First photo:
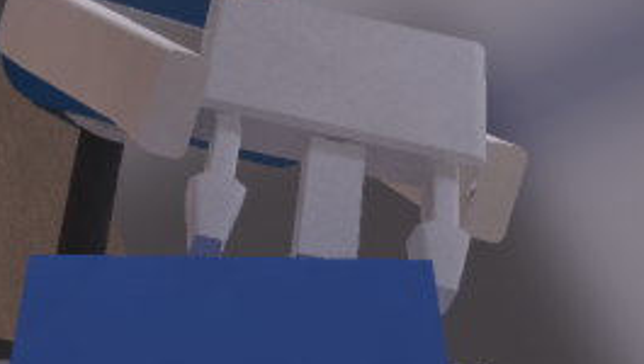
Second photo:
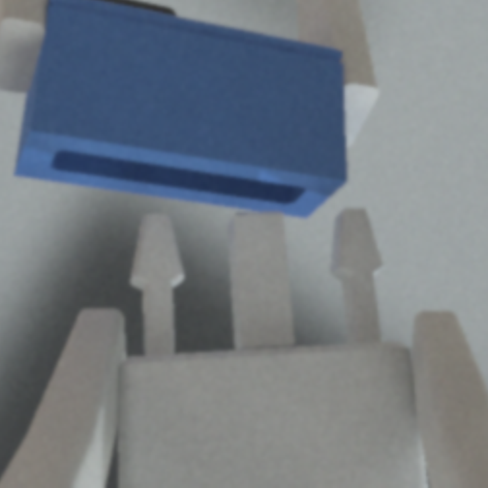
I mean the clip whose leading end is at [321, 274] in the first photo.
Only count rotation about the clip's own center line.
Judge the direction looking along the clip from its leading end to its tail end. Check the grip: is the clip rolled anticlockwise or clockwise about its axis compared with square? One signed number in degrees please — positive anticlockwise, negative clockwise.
10.7
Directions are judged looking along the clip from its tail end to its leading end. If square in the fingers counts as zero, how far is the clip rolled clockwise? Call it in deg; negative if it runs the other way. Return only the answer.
10.7
